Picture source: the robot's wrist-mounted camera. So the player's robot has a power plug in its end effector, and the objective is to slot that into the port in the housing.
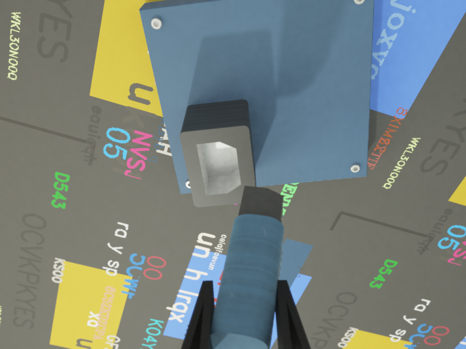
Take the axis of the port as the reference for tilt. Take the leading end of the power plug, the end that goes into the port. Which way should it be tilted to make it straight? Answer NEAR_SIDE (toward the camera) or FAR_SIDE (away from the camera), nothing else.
FAR_SIDE
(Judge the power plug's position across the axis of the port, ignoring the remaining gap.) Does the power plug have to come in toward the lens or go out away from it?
in
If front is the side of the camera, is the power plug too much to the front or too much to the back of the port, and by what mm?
Too much to the back, 7.9 mm.
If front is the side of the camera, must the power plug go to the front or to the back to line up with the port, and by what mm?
To the front, 7.9 mm.
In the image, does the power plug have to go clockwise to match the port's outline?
No.
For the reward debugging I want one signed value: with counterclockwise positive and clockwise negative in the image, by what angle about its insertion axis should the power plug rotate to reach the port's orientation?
6°
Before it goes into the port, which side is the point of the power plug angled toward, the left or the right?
It's angled toward the right.
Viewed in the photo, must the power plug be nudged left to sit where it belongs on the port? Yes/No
Yes
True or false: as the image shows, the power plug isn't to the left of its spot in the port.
True
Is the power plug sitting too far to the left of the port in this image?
No
